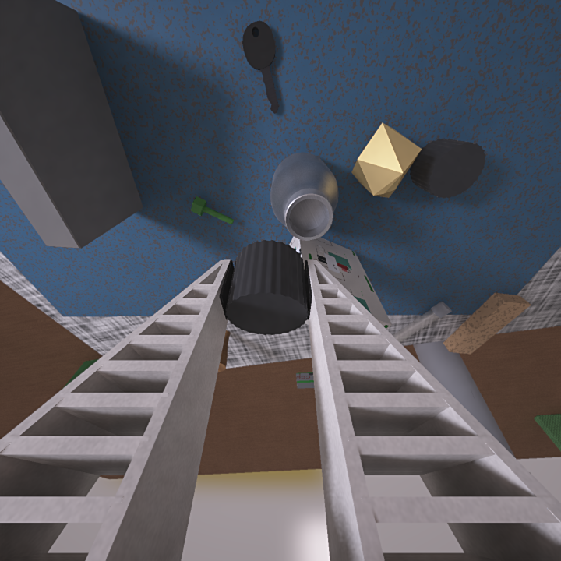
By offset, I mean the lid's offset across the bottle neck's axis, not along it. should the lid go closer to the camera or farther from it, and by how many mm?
closer to the camera, 11.7 mm
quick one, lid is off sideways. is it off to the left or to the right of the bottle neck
to the left
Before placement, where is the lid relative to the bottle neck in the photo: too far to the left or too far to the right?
It's too far to the left.
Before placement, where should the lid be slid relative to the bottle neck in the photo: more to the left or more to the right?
It should be slid more to the right.
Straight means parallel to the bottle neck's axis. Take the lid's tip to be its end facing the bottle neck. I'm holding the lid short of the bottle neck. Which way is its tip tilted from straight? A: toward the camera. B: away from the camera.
A
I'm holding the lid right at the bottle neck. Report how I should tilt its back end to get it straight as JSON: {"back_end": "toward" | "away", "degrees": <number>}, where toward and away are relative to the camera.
{"back_end": "toward", "degrees": 12}
